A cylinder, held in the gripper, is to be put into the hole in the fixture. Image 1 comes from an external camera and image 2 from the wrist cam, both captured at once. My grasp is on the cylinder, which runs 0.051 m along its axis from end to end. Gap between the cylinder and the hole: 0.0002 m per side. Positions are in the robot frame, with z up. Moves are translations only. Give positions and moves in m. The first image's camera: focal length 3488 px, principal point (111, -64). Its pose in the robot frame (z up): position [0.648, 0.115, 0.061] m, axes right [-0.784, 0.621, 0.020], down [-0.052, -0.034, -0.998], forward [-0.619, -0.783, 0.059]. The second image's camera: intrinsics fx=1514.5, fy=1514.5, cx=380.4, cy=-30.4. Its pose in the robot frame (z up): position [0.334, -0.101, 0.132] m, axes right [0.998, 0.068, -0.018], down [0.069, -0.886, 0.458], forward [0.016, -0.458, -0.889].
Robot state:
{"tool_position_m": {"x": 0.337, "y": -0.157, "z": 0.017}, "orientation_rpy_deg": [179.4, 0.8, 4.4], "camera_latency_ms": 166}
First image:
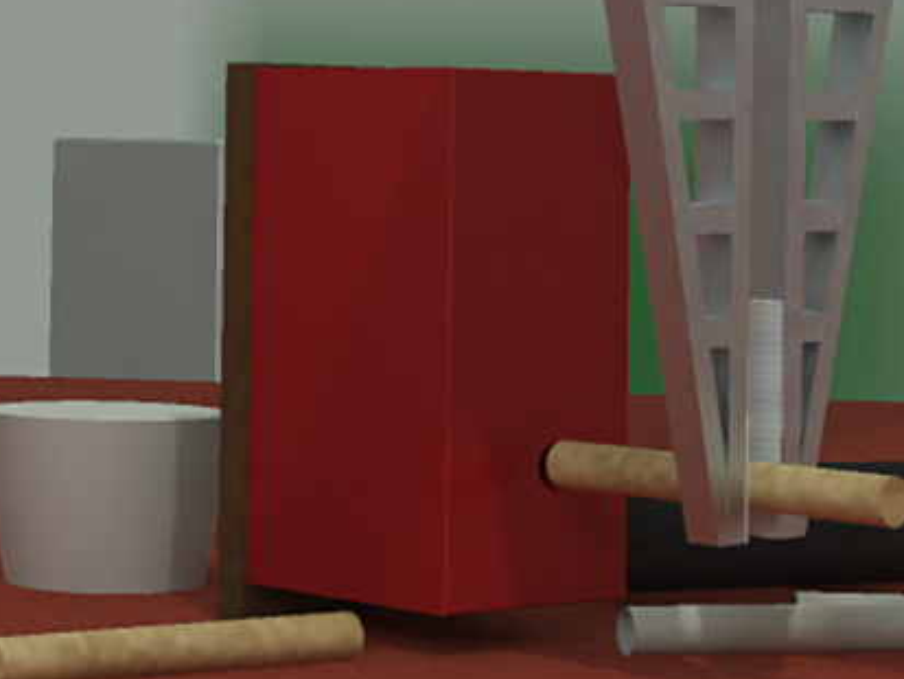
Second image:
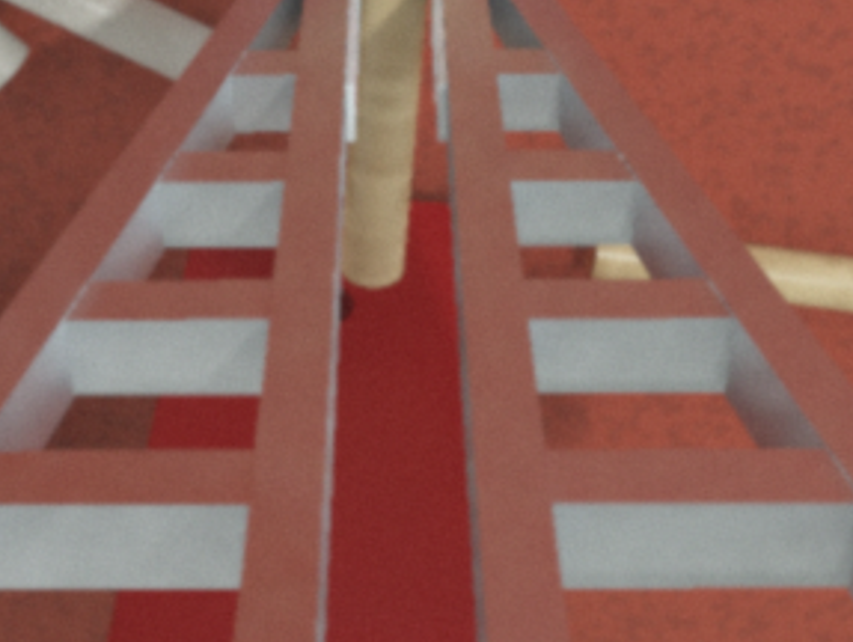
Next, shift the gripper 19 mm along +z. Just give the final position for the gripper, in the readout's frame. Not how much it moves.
{"x": 0.337, "y": -0.157, "z": 0.036}
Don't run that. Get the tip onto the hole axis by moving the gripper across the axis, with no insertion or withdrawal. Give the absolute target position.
{"x": 0.333, "y": -0.157, "z": 0.016}
